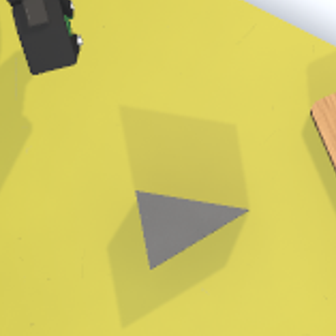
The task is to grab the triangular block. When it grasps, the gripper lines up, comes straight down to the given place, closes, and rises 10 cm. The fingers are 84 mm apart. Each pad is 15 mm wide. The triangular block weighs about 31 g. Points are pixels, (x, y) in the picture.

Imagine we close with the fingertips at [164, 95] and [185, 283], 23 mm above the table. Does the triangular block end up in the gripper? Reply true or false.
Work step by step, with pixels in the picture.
Way in: clear.
The fingers overlap it by 18 mm from their tips.
Width at the pads: 29 mm
Once gripped, the pads press on it about 20° from head-on.
Weight: about 31 g
Center of mass: [180, 223], 1 mm horizontally from the middle of where it's gripped
The pads can hold that.
Answer: true
